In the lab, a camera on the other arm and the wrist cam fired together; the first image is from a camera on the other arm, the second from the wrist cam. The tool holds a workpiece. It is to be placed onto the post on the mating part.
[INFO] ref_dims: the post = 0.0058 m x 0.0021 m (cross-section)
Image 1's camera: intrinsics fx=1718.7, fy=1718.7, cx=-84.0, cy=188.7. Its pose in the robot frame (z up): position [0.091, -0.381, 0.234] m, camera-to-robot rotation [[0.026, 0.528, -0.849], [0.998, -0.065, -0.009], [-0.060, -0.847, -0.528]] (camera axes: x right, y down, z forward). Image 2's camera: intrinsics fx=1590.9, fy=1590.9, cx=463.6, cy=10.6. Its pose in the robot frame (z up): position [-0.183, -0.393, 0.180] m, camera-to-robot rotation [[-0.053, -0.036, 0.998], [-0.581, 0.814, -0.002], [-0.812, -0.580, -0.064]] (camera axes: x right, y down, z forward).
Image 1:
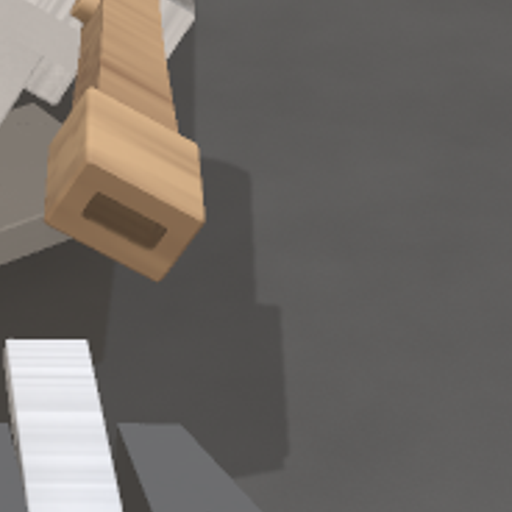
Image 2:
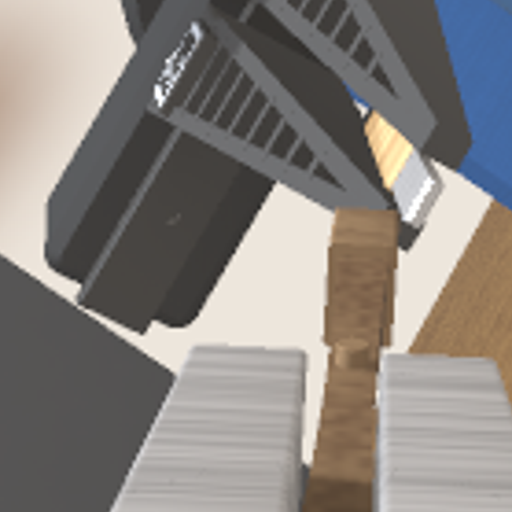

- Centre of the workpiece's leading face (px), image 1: (124,222)
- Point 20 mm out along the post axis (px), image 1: (22,214)
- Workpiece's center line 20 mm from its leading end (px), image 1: (122,105)
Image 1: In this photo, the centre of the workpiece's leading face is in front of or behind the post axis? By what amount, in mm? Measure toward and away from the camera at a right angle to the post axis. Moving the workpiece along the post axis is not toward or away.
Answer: 3 mm in front
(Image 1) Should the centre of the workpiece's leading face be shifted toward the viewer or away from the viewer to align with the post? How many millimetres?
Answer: 3 mm away
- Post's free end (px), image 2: (425,203)
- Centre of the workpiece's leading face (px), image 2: (364,256)
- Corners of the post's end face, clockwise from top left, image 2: (430,179), (443,186), (419,228), (406,221)
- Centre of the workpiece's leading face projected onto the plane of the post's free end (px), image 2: (359,234)
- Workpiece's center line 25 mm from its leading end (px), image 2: (355,345)
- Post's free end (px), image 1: (45,348)
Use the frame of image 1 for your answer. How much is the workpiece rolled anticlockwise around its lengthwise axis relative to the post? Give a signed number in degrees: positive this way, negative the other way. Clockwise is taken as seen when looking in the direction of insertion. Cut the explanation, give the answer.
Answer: 27
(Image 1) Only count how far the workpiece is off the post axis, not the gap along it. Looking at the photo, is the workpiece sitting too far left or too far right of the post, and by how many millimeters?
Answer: Too far right, 8 mm
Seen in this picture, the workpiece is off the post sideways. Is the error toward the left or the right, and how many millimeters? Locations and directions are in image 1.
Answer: Toward the right, 8 mm
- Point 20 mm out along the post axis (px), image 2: (443,243)
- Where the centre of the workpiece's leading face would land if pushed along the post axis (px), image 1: (143,292)
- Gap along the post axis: 10 mm
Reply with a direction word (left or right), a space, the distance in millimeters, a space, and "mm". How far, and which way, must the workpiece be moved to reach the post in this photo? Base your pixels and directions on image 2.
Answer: right 7 mm
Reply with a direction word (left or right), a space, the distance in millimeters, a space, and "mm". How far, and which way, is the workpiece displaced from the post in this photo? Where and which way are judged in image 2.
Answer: left 7 mm
